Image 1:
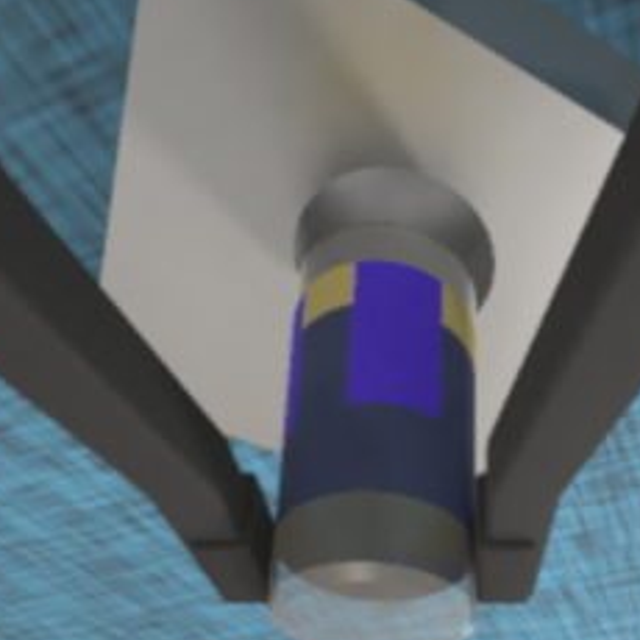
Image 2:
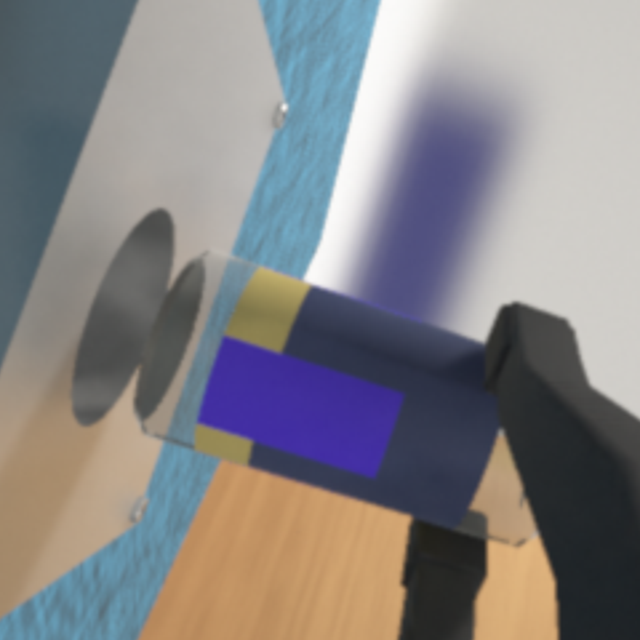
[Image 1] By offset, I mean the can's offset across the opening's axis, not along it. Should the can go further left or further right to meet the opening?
right
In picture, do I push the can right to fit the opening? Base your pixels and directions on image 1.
Yes
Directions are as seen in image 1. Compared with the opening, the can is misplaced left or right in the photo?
Left
